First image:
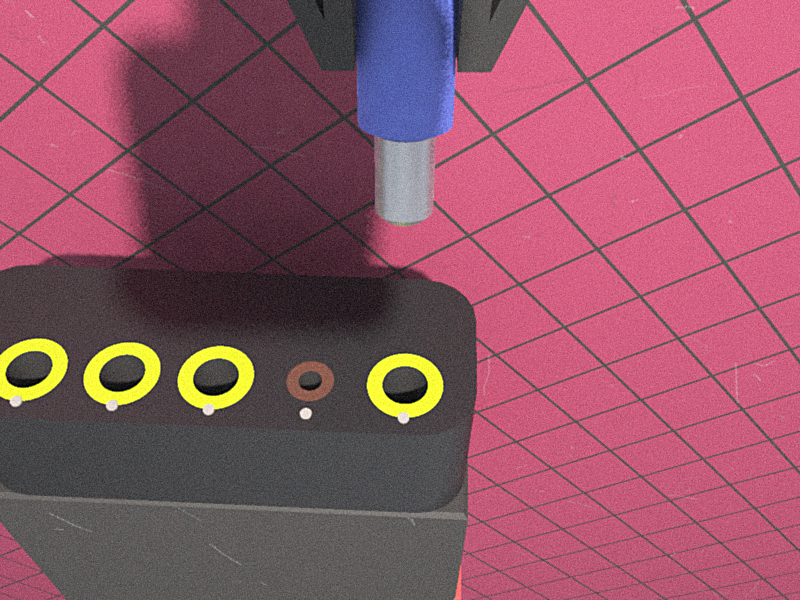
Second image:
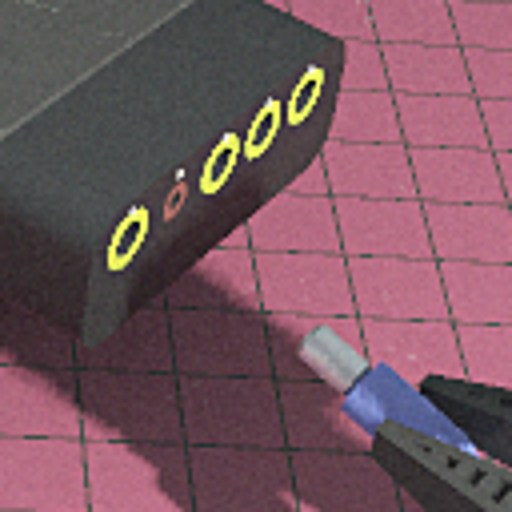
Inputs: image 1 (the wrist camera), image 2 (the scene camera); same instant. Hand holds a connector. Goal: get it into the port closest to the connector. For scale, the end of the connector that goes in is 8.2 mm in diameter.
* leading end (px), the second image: [307, 335]
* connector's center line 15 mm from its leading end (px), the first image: [405, 114]
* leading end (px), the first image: [404, 216]
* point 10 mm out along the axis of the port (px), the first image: [405, 352]
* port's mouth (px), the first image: [405, 384]
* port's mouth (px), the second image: [127, 238]

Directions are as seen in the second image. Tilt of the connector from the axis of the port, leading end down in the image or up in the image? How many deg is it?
13° up

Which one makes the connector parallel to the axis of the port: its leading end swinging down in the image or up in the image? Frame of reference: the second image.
down
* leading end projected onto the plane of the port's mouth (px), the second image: [129, 237]
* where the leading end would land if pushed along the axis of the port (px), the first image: [401, 384]

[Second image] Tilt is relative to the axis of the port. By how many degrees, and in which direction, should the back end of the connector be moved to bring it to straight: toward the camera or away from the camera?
13°, toward the camera

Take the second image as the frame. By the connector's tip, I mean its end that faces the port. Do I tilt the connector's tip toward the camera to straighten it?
No.
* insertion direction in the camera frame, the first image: [0.00, 0.62, 0.78]
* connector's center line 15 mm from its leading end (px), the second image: [365, 387]
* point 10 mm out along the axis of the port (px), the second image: [168, 261]

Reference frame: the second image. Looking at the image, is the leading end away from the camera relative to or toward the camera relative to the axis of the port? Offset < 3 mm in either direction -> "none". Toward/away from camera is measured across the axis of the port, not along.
none
